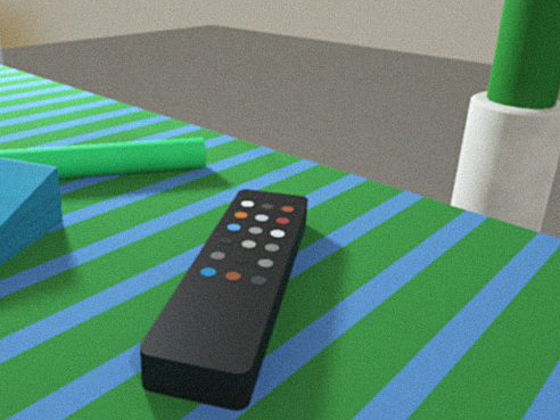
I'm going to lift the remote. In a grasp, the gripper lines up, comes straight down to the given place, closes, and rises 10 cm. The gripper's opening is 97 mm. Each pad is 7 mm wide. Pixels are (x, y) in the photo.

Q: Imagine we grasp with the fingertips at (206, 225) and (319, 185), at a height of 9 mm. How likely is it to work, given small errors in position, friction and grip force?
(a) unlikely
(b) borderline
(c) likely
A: a
